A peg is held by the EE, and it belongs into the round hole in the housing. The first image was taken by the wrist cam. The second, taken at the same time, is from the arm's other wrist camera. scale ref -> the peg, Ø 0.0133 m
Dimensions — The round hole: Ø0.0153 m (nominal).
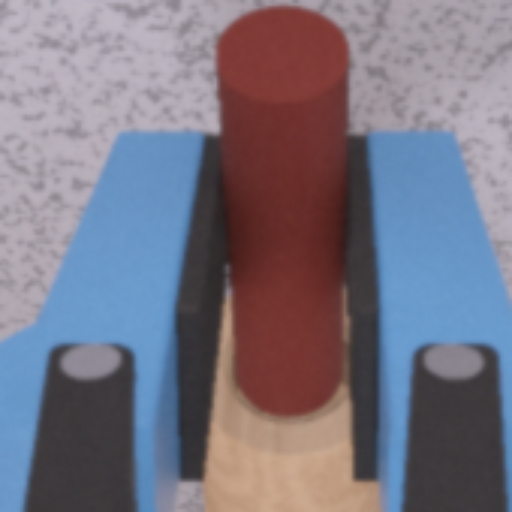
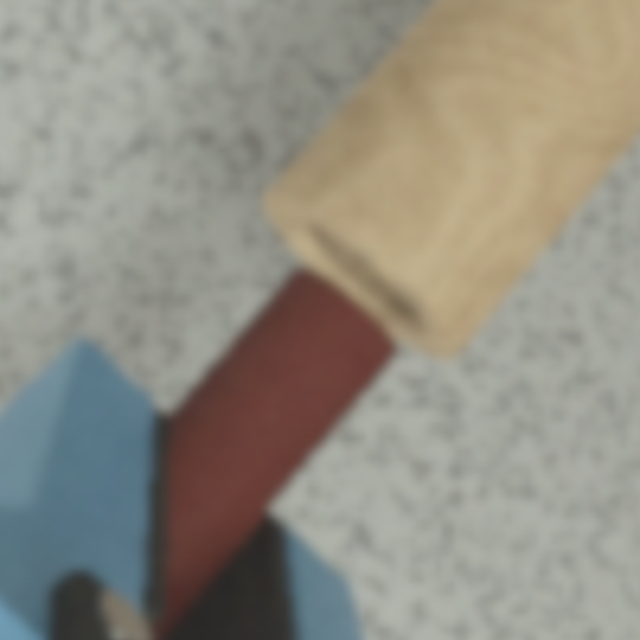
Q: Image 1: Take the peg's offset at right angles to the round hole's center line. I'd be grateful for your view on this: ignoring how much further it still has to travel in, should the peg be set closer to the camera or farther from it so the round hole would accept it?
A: farther
